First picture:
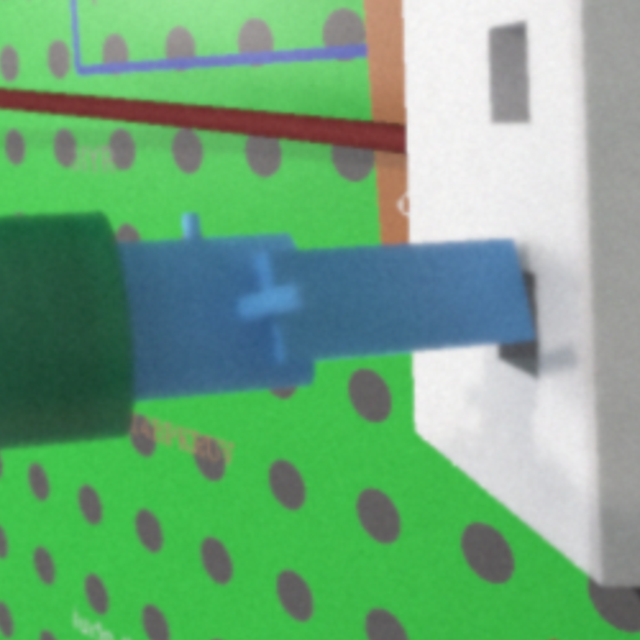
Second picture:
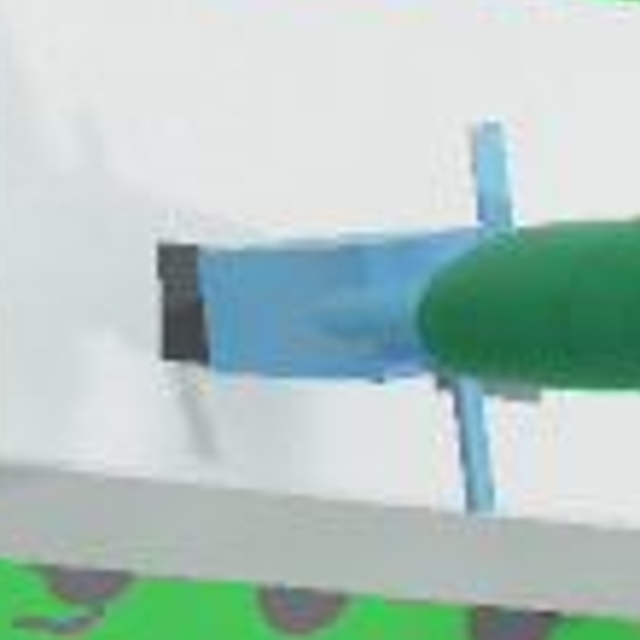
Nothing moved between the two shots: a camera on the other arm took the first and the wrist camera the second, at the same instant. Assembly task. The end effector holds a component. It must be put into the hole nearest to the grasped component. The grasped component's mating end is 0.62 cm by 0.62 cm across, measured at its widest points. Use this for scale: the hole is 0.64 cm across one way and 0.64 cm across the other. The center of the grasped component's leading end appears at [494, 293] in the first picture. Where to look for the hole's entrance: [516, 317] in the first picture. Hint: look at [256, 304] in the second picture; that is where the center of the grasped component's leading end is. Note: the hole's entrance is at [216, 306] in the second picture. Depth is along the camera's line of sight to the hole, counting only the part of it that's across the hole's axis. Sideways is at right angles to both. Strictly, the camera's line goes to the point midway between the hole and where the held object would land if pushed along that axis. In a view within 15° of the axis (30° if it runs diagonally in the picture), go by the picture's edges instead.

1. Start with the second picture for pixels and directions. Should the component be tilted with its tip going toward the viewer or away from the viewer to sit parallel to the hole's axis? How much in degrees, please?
10° toward
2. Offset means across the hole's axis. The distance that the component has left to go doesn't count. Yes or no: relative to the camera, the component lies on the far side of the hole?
Yes
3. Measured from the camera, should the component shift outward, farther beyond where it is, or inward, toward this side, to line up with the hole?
Inward
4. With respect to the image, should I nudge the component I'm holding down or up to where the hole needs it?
up
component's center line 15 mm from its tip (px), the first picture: [279, 309]
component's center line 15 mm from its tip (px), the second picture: [415, 304]
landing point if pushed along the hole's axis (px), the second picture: [243, 312]
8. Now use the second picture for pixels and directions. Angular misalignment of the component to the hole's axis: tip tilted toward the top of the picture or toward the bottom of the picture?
up
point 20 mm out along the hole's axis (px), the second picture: [436, 176]
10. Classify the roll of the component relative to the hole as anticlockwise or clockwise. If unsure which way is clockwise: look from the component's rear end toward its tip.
anticlockwise
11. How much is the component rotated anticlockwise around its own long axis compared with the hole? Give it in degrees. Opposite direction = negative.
14
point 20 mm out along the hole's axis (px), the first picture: [198, 319]
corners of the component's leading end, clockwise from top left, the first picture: [455, 252], [515, 237], [537, 339], [473, 347]
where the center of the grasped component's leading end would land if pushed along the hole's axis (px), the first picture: [516, 293]
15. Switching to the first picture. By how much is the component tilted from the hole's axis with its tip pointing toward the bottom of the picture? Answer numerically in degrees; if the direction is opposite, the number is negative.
-3
